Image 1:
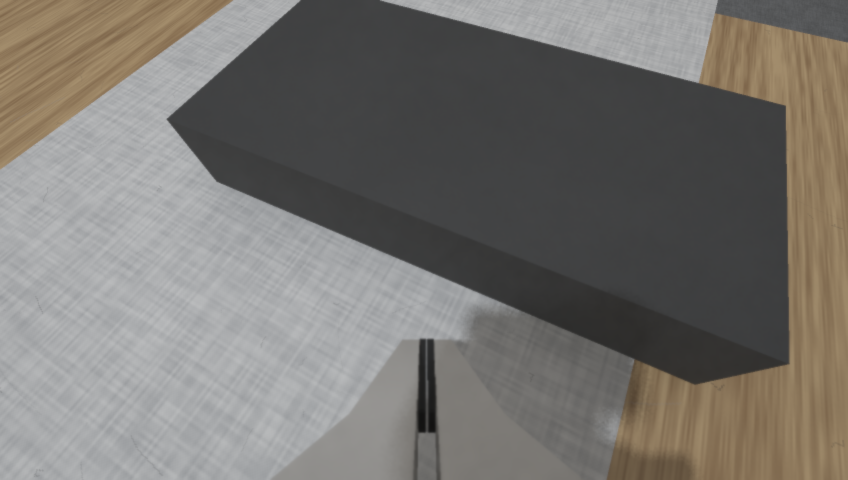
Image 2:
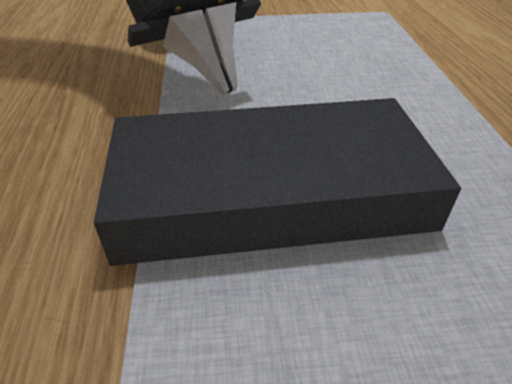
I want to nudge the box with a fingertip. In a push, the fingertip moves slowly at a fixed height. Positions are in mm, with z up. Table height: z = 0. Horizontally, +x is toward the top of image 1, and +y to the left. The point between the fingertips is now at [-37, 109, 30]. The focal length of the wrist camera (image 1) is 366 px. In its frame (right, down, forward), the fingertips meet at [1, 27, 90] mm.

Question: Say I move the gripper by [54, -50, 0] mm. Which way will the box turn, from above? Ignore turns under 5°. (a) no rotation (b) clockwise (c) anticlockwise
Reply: c

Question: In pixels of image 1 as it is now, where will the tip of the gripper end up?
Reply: [582, 175]

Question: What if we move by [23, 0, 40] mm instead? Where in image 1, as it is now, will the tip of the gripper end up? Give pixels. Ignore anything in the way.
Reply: [426, 167]
